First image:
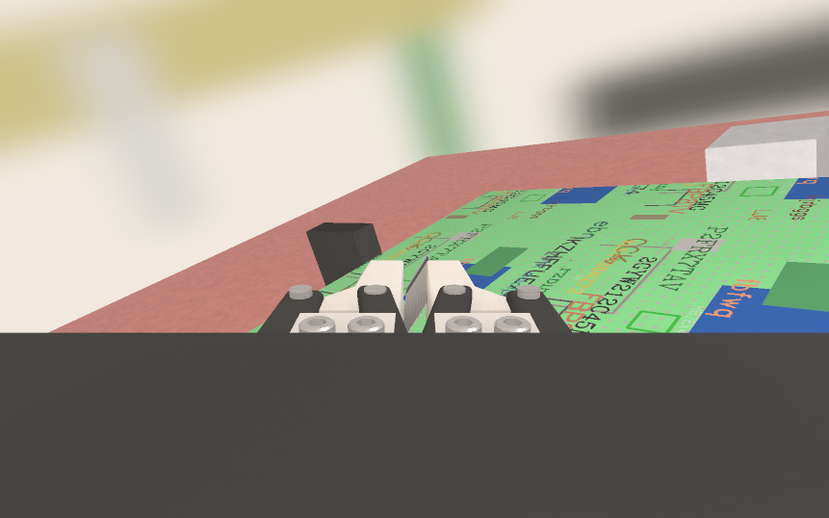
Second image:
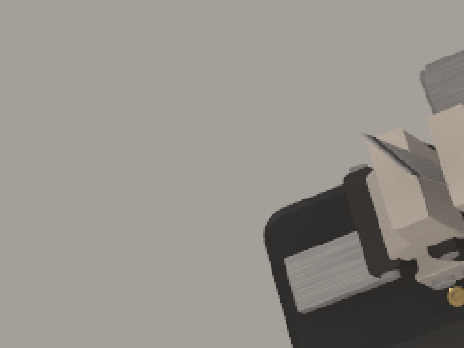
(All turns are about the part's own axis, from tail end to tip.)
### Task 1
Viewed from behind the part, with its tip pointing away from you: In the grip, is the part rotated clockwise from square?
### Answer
Yes
